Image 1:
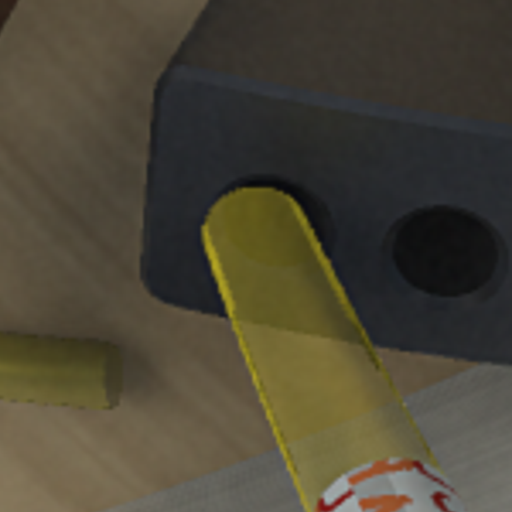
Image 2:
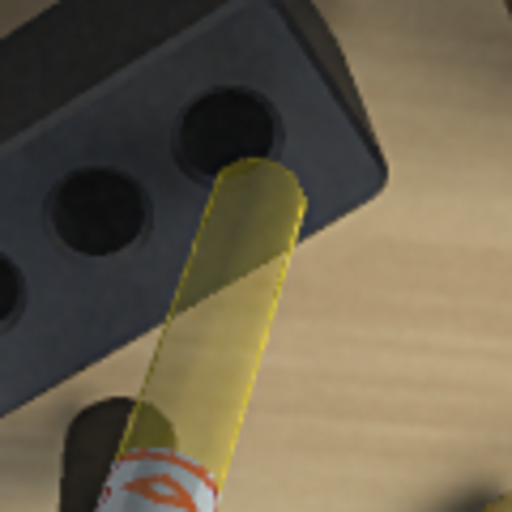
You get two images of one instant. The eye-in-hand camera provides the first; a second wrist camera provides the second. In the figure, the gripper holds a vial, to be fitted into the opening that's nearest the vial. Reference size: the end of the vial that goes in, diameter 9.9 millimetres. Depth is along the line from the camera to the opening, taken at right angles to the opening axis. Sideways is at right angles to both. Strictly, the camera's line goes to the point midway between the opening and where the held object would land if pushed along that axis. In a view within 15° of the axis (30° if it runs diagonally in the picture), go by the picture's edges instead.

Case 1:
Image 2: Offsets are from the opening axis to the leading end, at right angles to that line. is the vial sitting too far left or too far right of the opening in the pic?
too far right
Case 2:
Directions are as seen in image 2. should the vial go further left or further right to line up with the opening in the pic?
further left
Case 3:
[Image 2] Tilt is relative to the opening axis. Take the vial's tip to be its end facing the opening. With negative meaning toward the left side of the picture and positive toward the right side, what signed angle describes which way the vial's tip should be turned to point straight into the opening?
-18°
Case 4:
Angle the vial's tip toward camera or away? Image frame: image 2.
away
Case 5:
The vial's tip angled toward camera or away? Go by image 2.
toward
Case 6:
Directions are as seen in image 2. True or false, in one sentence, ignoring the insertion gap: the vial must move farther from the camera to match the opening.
False, it must not move farther from the camera.
